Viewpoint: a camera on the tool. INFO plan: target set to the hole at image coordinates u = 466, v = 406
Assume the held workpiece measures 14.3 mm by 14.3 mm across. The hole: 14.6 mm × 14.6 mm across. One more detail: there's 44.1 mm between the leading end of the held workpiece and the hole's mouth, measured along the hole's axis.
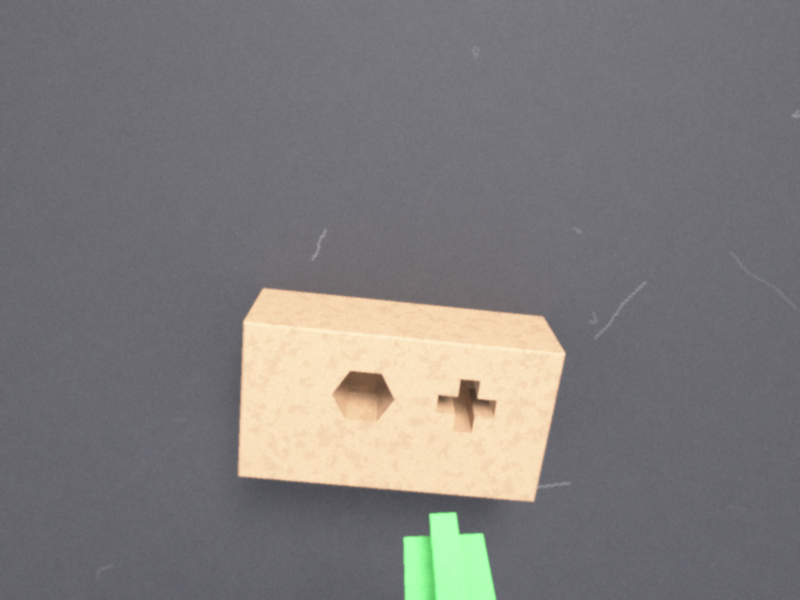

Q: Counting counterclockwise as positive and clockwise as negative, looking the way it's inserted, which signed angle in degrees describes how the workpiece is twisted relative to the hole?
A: 9°
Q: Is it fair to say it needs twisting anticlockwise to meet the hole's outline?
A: No
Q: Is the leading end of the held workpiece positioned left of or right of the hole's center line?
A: Left
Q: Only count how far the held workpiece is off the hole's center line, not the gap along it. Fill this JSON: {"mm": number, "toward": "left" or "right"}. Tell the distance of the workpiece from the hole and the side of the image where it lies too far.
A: {"mm": 9, "toward": "left"}
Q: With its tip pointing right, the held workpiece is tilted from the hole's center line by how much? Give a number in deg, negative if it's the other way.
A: 0
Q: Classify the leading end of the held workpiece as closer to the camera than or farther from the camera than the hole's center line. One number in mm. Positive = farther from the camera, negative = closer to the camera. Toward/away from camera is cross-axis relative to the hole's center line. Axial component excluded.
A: +3
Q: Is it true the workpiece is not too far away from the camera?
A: No
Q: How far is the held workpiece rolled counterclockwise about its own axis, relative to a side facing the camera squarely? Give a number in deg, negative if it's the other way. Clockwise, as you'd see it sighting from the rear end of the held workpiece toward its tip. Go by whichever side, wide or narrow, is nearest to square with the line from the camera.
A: -4
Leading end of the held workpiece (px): [443, 542]
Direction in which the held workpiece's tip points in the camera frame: [-0.01, -0.33, 0.94]
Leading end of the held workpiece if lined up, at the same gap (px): [491, 523]
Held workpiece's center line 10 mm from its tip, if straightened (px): [447, 583]
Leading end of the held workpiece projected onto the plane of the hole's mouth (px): [430, 421]
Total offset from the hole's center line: 10 mm
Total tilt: 0 degrees
